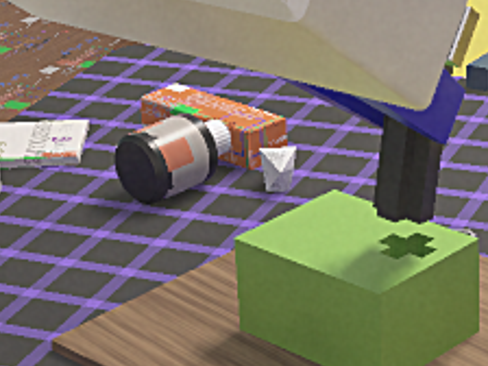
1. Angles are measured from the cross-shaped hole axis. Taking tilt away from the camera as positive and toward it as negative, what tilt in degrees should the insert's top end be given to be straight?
-5°
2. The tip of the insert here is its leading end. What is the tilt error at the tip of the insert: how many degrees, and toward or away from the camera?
5° toward the camera
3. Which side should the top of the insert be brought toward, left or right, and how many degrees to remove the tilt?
Left, 8°
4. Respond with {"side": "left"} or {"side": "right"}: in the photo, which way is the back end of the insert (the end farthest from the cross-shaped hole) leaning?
{"side": "right"}
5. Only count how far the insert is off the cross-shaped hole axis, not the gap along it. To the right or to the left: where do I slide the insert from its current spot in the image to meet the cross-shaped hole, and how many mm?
To the right, 1.1 mm
